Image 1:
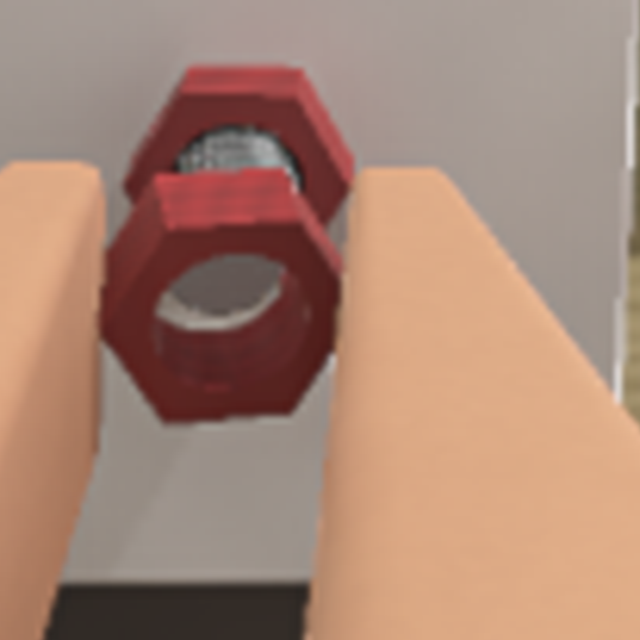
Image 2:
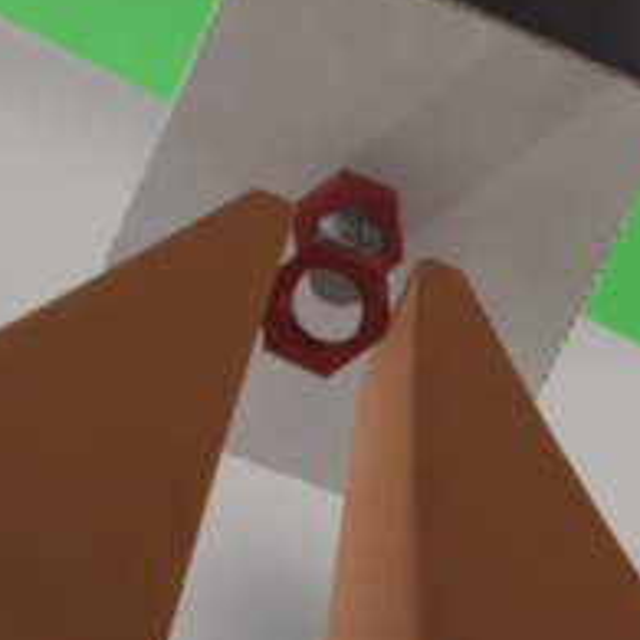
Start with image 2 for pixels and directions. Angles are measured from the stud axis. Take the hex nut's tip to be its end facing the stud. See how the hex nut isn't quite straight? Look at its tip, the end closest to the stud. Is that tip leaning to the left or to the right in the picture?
Right
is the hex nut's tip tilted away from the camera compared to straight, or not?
yes
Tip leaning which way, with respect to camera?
Away from the camera.
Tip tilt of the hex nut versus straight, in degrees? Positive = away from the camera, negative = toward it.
+12°
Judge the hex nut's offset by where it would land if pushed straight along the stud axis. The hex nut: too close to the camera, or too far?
Too far
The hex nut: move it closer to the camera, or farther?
Closer
